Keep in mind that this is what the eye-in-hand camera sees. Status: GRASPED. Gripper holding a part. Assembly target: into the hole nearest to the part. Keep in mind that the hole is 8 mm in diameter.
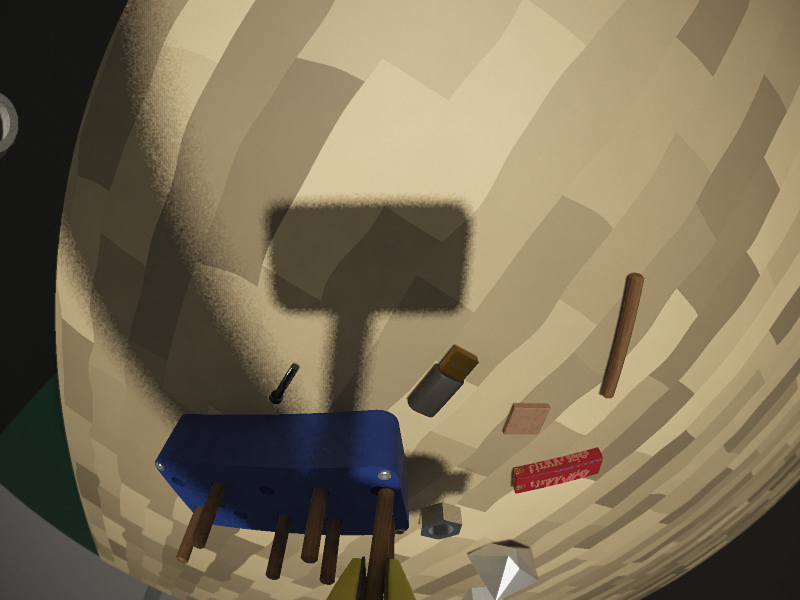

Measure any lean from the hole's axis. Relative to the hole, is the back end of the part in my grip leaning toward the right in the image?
No
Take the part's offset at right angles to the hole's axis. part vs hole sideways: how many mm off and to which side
3 mm, right
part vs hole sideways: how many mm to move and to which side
3 mm, left
